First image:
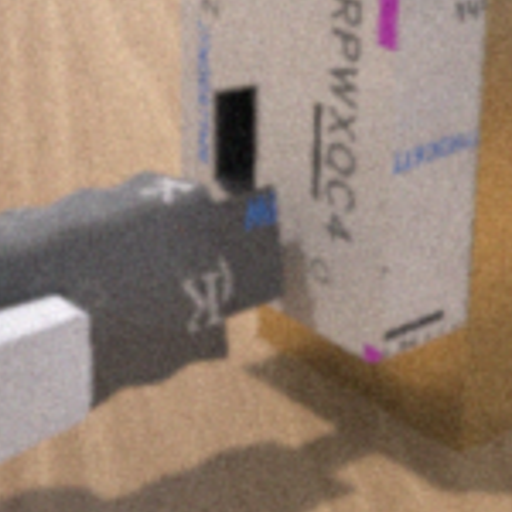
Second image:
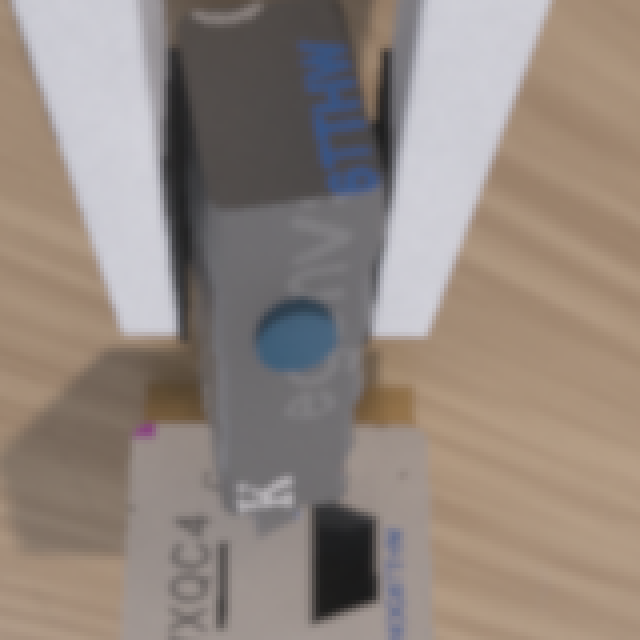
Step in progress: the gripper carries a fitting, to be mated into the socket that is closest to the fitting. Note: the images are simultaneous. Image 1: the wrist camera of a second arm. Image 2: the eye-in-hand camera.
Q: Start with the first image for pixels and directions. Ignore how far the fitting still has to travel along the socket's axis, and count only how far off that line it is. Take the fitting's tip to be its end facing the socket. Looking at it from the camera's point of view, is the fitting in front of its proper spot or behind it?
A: front
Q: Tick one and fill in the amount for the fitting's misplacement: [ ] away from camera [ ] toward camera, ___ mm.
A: Toward camera, 5.5 mm
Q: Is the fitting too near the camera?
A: Yes
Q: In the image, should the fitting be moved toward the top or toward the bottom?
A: Top
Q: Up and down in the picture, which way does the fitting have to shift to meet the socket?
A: Up
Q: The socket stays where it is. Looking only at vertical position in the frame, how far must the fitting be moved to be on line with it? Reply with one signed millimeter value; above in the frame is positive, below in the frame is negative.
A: +15.2 mm
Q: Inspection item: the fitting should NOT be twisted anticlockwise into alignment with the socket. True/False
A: True
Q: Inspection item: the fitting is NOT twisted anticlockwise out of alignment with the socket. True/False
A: False
